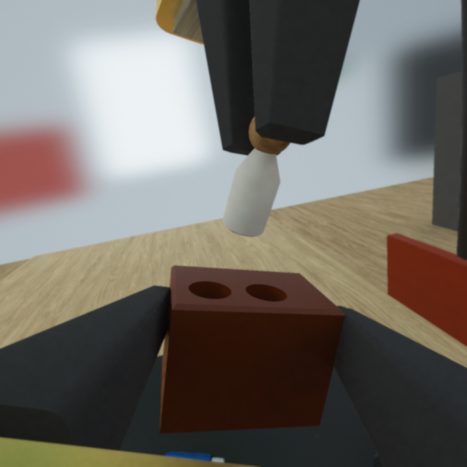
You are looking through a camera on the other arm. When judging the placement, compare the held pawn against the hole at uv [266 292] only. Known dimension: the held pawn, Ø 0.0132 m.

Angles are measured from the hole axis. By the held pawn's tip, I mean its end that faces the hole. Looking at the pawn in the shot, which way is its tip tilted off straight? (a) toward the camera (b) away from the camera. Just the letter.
b
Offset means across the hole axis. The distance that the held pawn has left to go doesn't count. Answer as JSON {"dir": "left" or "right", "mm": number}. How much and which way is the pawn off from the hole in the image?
{"dir": "left", "mm": 10.5}
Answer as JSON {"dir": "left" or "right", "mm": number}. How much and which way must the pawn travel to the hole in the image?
{"dir": "right", "mm": 10.5}
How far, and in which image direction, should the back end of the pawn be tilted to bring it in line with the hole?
8.4° to the left
